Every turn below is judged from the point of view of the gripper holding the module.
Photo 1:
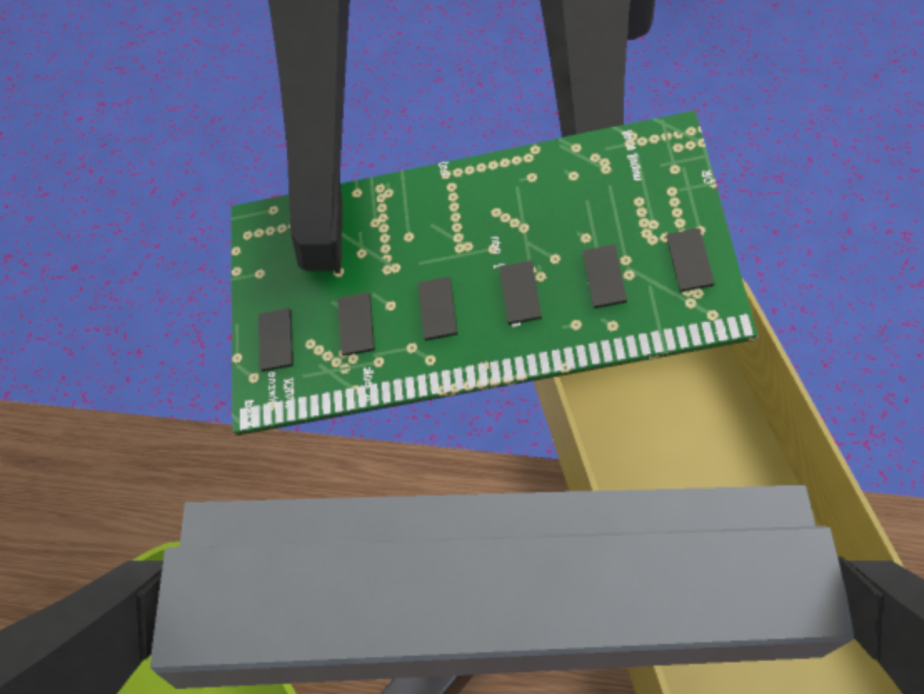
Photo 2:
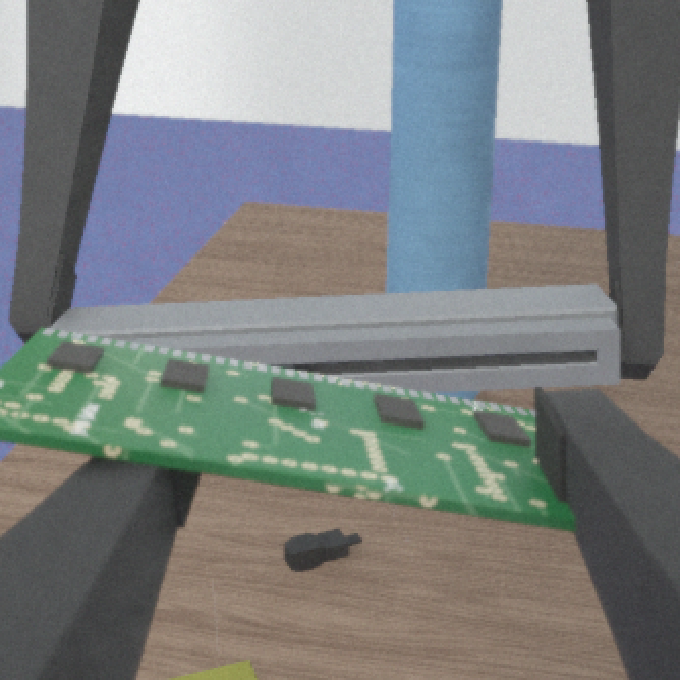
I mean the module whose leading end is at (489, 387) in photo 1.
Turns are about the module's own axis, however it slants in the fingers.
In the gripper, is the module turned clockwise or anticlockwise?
clockwise
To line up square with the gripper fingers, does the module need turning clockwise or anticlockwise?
anticlockwise
